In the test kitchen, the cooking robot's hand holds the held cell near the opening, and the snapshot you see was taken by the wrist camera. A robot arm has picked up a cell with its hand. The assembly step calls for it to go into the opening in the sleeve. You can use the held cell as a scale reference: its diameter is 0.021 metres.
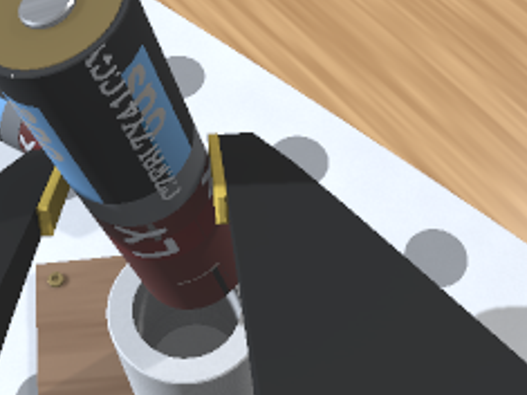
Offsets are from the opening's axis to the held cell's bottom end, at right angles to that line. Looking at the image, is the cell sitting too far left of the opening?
No
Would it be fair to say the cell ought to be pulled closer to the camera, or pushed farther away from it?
pulled
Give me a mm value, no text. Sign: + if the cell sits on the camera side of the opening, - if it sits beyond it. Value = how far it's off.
-5.6
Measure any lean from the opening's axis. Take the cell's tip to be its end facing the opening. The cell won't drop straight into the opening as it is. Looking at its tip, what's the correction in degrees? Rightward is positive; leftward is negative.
-11.4°
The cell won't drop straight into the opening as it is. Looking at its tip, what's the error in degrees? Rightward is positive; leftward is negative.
+11.4°
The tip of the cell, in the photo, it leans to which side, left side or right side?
right
